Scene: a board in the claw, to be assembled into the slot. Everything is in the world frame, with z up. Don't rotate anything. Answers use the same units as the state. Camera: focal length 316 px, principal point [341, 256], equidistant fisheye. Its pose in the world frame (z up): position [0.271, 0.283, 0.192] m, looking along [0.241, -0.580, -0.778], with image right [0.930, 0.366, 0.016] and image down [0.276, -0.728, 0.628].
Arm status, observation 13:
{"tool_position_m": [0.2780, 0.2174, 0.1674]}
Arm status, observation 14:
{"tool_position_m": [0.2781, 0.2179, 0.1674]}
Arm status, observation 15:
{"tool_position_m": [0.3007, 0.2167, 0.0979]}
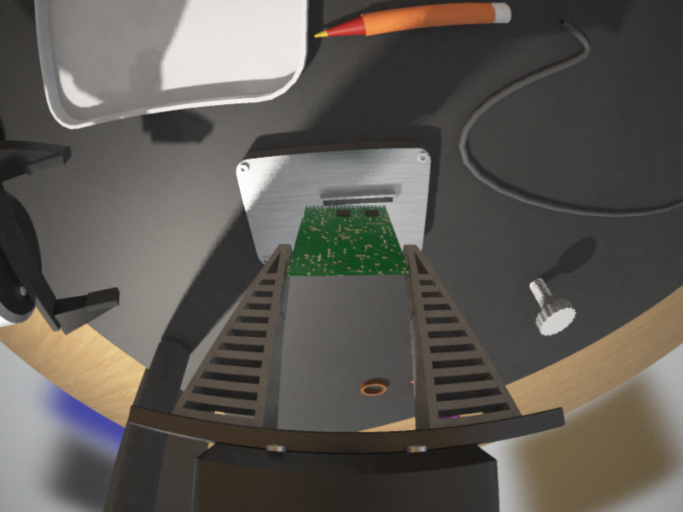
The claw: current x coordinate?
0.3007 m

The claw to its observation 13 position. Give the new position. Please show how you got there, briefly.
Now at [0.3007, 0.2167, 0.0979]
Move by [-0.0227, 0.0007, 0.0695]
x: 0.3007 - 0.0227 = 0.2780
y: 0.2167 + 0.0007 = 0.2174
z: 0.0979 + 0.0695 = 0.1674
Answer: [0.2780, 0.2174, 0.1674]

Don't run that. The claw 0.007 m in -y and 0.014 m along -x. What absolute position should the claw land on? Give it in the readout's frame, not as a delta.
[0.2867, 0.2097, 0.0979]
